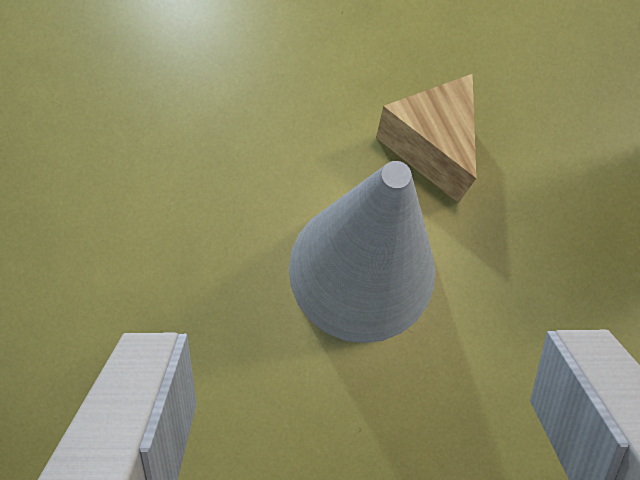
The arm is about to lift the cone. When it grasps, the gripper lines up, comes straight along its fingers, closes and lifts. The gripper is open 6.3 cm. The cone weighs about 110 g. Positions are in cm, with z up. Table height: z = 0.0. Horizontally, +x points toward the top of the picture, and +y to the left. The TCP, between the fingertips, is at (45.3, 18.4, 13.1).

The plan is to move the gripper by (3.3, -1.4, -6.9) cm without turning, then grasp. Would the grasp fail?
Yes

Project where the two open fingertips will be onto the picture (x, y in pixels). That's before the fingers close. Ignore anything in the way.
(287, 279) and (482, 278)

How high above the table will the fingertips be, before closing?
6.2 cm

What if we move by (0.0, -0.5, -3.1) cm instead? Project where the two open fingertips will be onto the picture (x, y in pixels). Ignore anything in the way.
(240, 379) and (505, 377)

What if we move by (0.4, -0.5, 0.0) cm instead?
(219, 344) and (559, 342)
